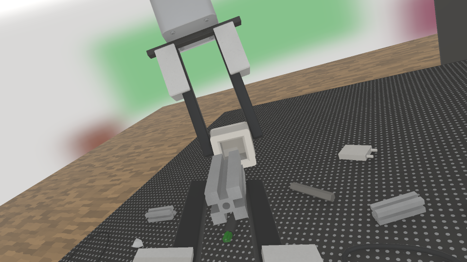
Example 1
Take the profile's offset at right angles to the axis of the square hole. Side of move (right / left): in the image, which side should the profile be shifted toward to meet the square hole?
Right

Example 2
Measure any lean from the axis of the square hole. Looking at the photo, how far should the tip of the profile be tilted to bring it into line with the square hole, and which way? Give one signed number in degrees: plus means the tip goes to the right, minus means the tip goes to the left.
-2°

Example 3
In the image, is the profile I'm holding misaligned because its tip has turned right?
Yes

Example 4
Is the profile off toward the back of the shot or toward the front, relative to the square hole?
Toward the front

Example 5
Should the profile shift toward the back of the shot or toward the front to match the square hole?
Toward the back

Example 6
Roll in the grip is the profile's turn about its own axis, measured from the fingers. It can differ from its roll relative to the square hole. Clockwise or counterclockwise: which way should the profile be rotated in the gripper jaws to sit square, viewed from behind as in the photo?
Clockwise
